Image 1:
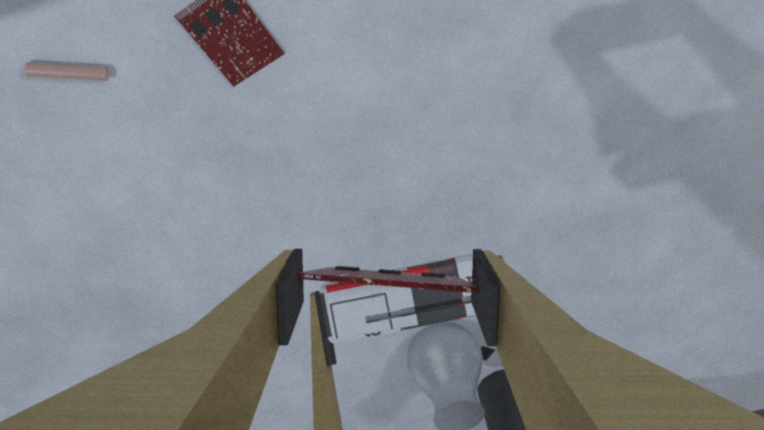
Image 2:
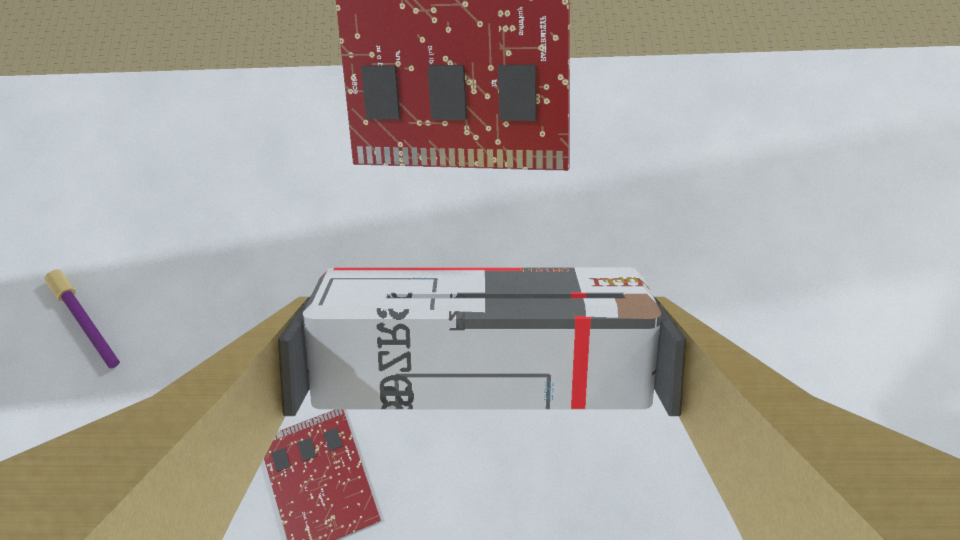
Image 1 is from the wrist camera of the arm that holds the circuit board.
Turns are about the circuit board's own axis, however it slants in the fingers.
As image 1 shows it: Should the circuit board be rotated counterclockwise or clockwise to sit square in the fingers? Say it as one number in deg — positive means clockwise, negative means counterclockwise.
-4

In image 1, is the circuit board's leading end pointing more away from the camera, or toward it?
Away

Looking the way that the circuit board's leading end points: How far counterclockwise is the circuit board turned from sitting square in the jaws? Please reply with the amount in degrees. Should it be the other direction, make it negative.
-4

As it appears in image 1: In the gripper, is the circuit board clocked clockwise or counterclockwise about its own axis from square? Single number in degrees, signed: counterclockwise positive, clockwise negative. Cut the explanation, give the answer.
-4
